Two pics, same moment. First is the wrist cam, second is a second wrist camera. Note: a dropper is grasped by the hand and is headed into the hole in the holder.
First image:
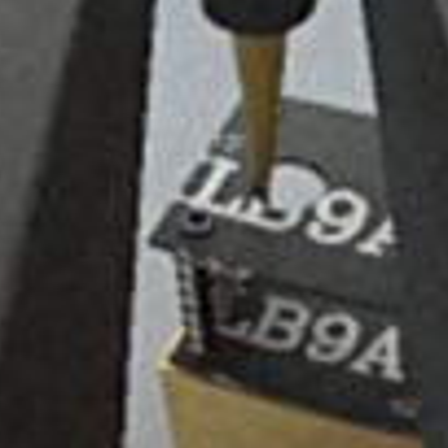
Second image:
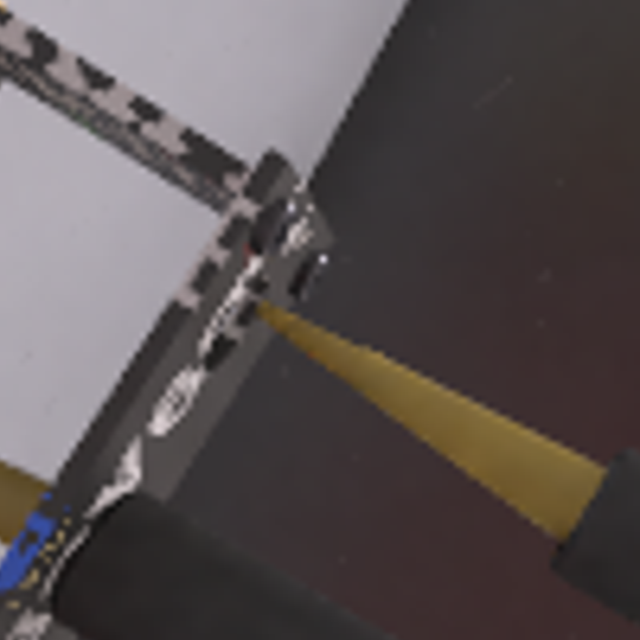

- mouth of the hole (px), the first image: [287, 183]
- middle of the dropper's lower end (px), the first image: [264, 184]
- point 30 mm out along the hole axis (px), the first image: [285, 50]
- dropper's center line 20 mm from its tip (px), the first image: [261, 96]
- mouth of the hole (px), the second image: [236, 324]
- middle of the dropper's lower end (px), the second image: [260, 307]
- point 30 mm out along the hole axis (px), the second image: [494, 484]
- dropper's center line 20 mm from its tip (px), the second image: [437, 416]
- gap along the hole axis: 2 mm
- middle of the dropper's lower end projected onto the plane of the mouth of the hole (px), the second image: [246, 298]
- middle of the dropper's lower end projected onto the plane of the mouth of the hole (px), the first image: [264, 190]

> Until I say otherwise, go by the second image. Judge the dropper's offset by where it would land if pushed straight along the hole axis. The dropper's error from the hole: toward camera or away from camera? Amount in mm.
Toward camera, 3 mm.

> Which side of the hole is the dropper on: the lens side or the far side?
the lens side

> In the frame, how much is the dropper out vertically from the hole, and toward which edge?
3 mm, toward the top edge

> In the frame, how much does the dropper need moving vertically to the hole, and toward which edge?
3 mm, toward the bottom edge

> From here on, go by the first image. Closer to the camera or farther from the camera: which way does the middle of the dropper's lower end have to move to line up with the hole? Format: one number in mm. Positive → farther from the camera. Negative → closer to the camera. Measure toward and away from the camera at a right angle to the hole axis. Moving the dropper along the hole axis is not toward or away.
+1
